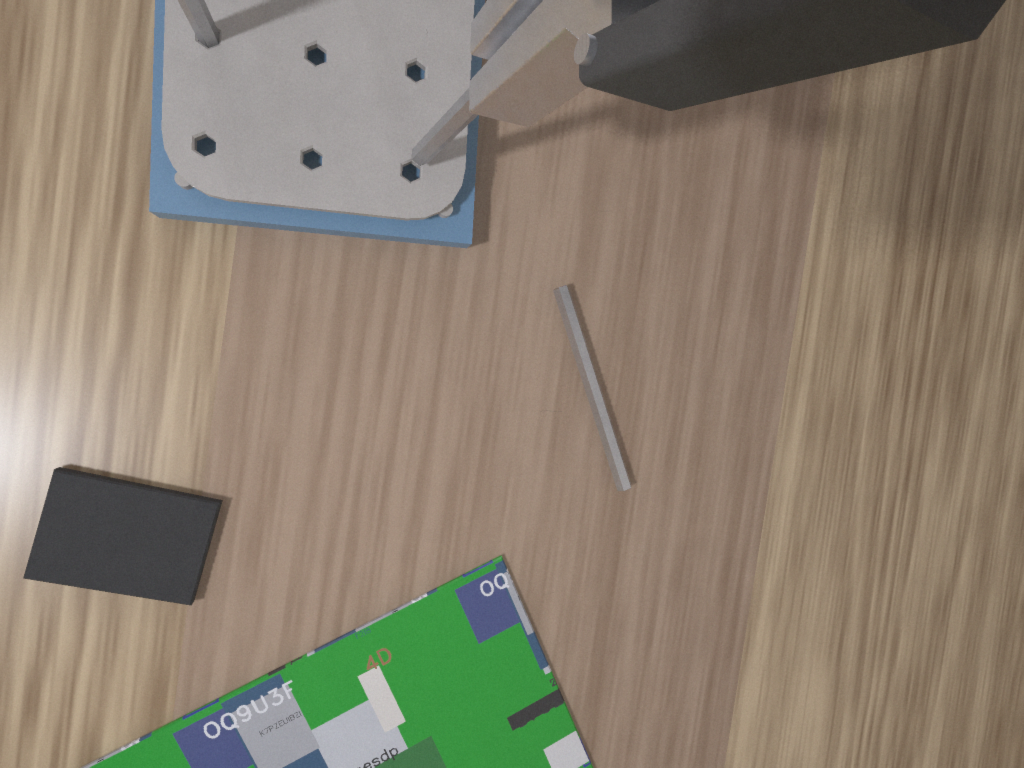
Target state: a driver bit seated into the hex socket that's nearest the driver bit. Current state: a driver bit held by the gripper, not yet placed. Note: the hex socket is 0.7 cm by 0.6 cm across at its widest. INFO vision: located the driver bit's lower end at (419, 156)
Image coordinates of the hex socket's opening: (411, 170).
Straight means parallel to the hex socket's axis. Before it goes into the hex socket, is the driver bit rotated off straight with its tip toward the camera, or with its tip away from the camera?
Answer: It's rotated with its tip toward the camera.
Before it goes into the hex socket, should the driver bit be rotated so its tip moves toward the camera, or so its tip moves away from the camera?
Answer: It should be rotated so its tip moves away from the camera.
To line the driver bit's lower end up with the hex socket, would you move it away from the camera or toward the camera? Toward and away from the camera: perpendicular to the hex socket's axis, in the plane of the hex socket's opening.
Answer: Toward
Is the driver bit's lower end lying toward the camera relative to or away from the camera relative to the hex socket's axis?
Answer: Away
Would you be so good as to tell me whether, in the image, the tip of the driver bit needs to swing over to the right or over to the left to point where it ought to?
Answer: It needs to swing 11° over to the right.
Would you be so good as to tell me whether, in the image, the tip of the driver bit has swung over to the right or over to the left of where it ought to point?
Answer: It has swung 11° over to the left.
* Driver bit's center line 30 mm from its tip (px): (454, 121)
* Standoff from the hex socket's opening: 4.4 mm
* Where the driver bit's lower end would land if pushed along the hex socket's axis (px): (418, 160)
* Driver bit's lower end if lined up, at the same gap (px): (412, 167)
